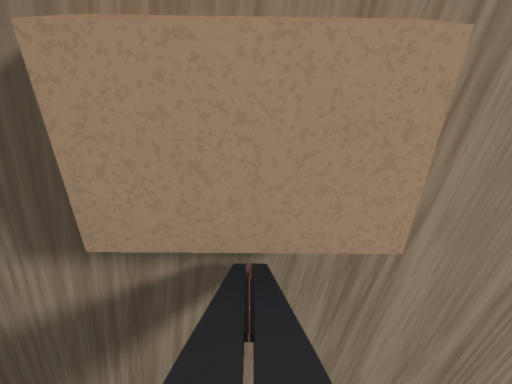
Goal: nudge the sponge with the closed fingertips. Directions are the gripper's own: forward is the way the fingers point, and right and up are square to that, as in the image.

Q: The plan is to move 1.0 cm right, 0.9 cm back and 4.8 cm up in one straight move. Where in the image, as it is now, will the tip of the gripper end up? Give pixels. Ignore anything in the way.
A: (286, 177)

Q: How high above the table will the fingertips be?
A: 2.1 cm

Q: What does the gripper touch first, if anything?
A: The sponge

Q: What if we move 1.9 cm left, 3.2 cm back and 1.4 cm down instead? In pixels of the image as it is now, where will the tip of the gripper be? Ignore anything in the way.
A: (190, 370)

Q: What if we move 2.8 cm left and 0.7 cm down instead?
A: (178, 278)

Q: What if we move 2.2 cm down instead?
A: (249, 302)
